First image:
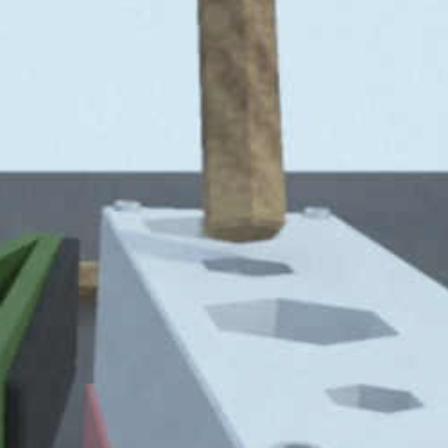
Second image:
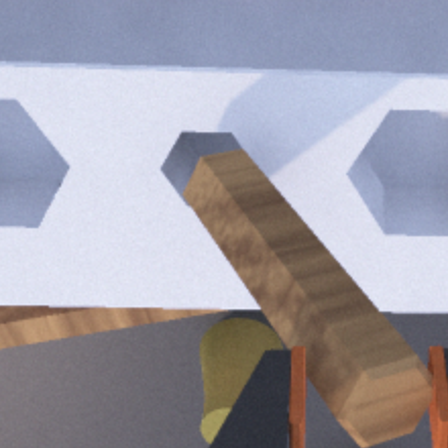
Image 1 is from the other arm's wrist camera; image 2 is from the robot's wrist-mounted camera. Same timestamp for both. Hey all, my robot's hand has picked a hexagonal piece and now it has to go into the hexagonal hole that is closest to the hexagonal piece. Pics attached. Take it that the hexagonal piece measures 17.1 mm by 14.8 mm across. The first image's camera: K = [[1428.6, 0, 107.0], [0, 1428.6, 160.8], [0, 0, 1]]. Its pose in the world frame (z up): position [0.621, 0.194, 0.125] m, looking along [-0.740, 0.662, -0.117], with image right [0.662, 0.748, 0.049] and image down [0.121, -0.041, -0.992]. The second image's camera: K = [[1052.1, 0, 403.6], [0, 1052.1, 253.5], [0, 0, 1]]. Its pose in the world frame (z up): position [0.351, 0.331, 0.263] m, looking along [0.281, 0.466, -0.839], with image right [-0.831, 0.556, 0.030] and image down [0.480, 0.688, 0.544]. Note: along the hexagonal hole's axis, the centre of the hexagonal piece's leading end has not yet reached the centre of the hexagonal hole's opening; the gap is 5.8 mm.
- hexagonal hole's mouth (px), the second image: [209, 170]

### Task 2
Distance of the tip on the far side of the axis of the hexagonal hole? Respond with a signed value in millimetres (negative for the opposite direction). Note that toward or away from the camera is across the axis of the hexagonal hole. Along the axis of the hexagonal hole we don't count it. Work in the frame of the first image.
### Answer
3.2

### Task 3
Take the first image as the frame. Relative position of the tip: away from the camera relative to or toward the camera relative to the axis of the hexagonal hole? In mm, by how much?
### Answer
3.2 mm away
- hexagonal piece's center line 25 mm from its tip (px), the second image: [268, 244]

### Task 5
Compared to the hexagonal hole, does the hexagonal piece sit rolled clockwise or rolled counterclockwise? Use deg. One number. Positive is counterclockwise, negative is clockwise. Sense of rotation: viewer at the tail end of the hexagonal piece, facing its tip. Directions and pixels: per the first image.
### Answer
0

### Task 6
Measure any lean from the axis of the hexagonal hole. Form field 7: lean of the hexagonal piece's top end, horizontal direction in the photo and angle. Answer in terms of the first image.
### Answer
Left, 6°
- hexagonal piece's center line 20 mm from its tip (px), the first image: [241, 138]

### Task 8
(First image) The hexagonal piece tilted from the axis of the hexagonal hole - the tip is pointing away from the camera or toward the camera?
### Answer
toward

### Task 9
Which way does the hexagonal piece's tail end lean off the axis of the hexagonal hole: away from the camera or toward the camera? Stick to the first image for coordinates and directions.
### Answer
away
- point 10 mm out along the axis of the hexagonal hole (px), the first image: [250, 216]
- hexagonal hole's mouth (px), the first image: [247, 266]
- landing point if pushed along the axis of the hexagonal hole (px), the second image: [225, 169]
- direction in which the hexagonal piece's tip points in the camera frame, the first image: [0.01, 0.95, -0.32]
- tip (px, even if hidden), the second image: [222, 183]
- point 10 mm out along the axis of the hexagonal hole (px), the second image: [202, 194]
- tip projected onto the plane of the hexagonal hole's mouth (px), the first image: [243, 263]
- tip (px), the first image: [244, 234]
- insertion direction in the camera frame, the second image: [-0.03, -0.54, 0.84]

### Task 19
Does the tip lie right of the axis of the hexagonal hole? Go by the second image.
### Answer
yes
